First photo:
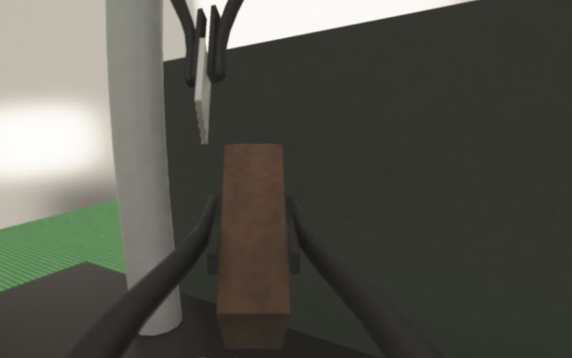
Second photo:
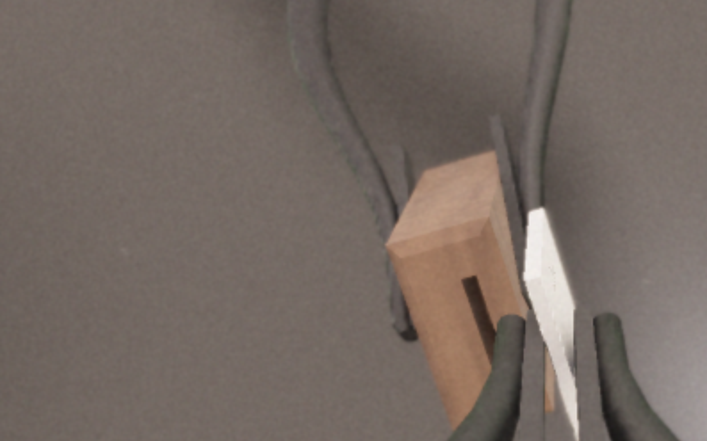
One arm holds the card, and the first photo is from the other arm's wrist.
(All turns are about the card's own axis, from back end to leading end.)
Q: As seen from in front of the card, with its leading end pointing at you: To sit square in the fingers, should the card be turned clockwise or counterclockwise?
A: Counterclockwise
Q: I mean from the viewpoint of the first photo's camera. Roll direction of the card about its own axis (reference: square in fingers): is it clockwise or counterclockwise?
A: Clockwise
